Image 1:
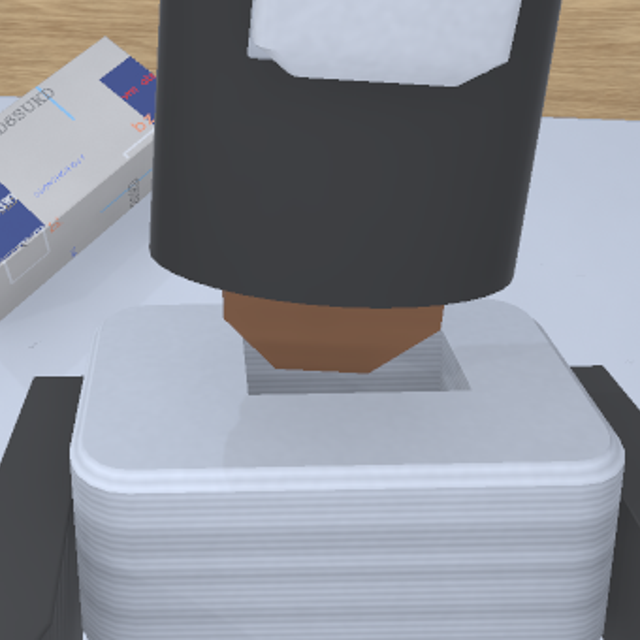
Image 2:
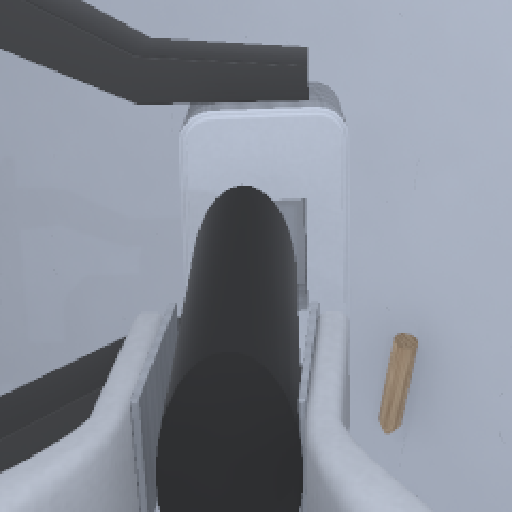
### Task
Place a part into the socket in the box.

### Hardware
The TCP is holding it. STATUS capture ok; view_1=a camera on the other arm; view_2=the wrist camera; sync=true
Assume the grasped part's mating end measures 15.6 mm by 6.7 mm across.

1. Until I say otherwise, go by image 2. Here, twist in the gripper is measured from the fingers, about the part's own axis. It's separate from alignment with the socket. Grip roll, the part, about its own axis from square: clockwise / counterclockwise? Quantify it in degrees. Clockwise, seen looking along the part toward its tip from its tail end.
Clockwise, 1°
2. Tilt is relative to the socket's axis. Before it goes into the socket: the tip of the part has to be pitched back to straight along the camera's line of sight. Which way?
Away from the lens
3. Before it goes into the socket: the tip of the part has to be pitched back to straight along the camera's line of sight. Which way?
Away from the lens
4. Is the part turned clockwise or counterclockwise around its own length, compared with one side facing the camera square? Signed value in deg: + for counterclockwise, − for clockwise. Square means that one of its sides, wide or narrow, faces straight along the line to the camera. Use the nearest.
5
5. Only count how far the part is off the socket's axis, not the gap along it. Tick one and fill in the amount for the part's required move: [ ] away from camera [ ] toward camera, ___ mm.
Away from camera, 3 mm
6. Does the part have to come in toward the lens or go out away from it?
out
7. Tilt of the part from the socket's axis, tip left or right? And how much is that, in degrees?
Right, 1°
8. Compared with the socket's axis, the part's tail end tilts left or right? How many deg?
Left, 1°
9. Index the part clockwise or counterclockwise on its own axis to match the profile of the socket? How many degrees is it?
0°
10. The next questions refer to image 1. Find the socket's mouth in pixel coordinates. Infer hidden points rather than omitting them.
[350, 361]
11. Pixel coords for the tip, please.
[319, 359]
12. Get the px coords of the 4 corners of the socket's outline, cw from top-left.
[242, 334], [442, 330], [472, 390], [248, 395]
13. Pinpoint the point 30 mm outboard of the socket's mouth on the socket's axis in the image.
[360, 3]
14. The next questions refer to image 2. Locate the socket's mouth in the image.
[277, 256]
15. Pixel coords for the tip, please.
[247, 246]
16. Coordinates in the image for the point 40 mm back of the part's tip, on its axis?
[232, 448]
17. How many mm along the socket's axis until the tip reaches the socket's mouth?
3 mm
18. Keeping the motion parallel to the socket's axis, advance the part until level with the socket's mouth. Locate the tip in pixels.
[247, 238]
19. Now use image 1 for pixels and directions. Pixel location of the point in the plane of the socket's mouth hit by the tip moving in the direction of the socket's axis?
[318, 393]
